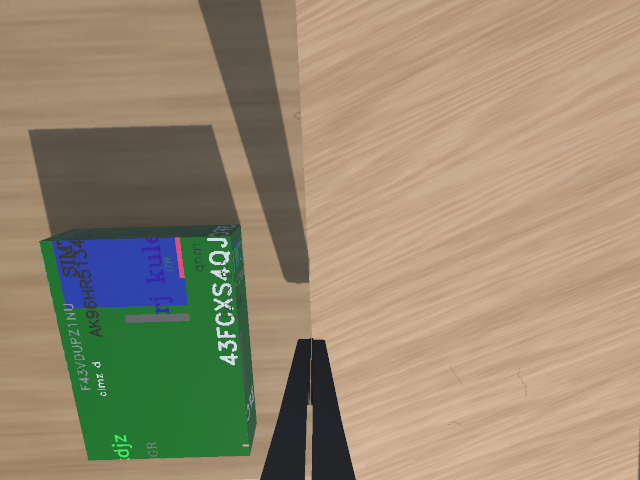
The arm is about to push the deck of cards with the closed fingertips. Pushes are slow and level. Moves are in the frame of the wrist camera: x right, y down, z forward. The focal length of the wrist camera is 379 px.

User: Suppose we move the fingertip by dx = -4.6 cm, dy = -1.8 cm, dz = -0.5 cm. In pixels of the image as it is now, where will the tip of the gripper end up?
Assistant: (187, 300)

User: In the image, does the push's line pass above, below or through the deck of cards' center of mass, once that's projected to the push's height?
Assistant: Above it

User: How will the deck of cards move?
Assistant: It slides, and turns counterclockwise by about 25° (seen from above).
